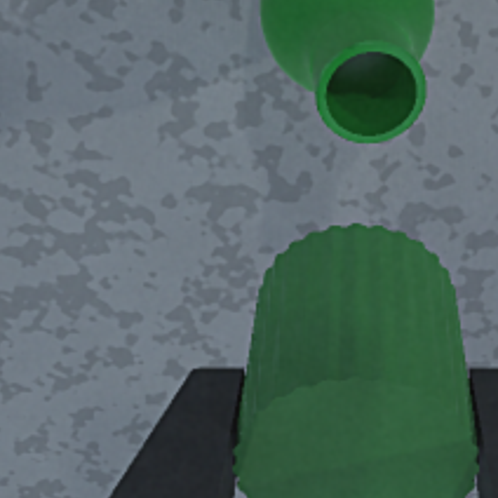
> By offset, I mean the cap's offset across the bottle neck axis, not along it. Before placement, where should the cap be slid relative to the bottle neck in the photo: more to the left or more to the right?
It should be slid more to the right.

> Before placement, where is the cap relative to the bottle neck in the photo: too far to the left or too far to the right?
It's too far to the left.

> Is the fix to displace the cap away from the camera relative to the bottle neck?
No

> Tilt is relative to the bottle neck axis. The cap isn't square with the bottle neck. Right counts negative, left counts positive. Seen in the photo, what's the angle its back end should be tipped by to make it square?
-6°

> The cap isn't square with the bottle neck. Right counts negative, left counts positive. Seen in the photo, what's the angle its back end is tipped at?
6°

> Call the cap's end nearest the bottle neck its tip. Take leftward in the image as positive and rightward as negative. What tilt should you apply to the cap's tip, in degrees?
6°
